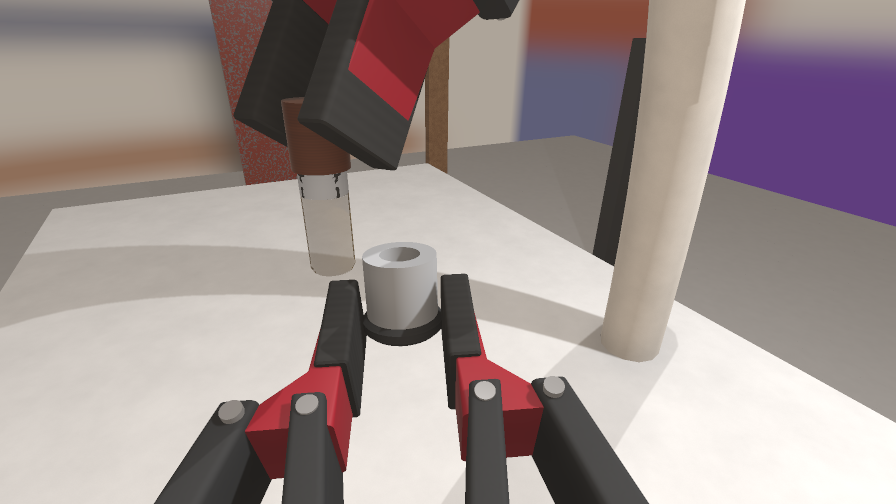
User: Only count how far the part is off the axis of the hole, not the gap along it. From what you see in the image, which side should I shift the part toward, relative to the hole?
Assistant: The right

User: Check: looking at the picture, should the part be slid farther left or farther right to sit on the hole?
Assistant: Farther right

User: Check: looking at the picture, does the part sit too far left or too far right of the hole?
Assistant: Too far left

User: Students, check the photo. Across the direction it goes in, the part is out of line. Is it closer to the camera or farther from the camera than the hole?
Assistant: Closer

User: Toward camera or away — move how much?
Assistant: 11.4 mm away from the camera.

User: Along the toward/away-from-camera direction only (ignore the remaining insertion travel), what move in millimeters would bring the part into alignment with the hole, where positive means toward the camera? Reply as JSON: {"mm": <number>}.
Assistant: {"mm": -11.4}

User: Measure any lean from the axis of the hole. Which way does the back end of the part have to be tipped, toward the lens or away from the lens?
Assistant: Away from the lens

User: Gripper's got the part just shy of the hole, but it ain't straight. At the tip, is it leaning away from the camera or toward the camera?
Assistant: Away
